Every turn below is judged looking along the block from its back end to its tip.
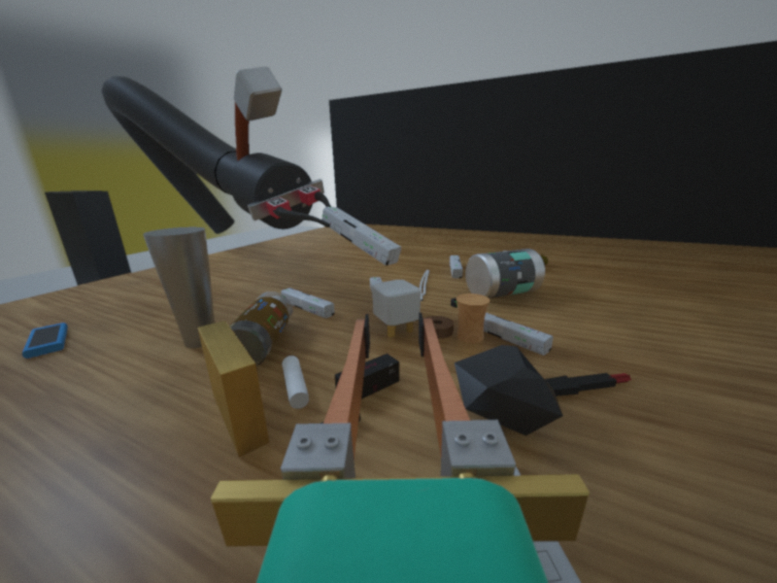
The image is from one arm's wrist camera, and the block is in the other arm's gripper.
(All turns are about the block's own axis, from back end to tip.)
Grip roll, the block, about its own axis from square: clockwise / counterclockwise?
counterclockwise
